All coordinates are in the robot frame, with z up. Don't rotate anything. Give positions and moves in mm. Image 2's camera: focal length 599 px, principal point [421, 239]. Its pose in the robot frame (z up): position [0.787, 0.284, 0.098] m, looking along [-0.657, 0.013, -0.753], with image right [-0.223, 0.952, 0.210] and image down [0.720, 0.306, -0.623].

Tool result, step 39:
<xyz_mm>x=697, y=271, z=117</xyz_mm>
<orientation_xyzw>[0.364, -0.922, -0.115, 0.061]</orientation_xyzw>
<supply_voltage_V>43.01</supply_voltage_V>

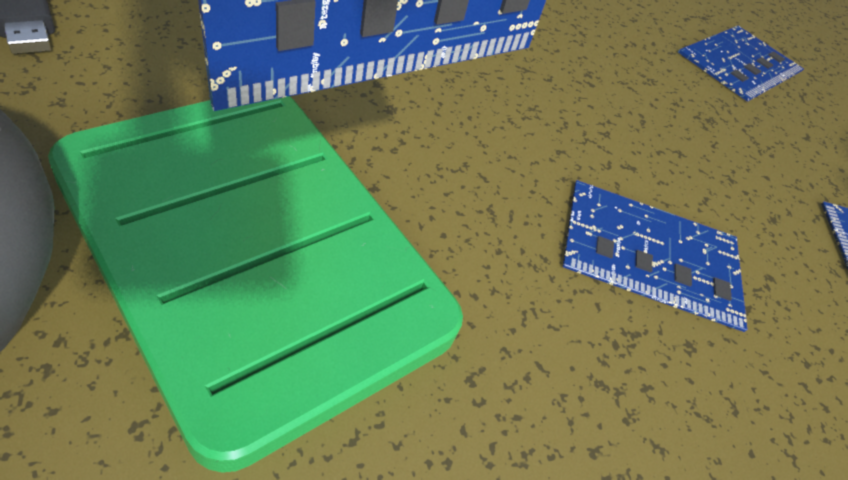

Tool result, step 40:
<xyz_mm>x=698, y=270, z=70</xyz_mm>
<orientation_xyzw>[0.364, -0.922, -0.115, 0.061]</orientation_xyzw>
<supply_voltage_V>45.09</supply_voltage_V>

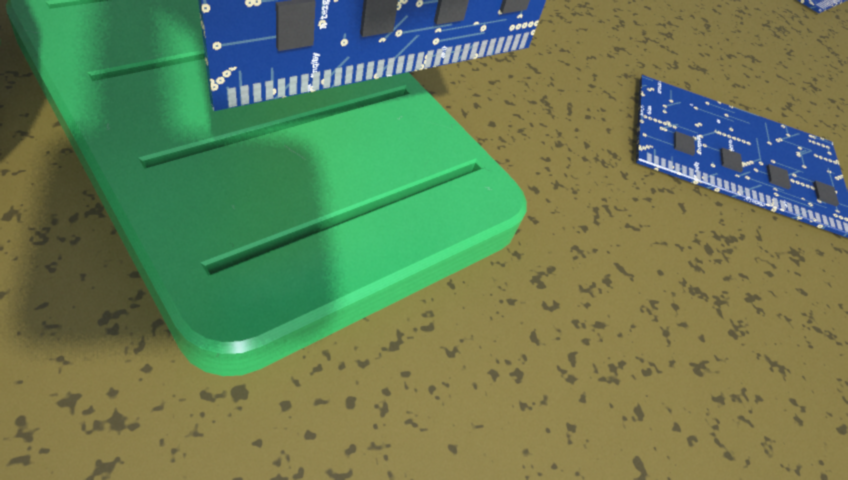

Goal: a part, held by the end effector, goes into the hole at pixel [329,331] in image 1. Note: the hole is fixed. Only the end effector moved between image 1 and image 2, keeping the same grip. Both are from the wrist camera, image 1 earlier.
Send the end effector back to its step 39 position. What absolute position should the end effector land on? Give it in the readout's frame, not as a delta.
x=697, y=271, z=117
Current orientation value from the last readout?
[0.364, -0.922, -0.115, 0.061]
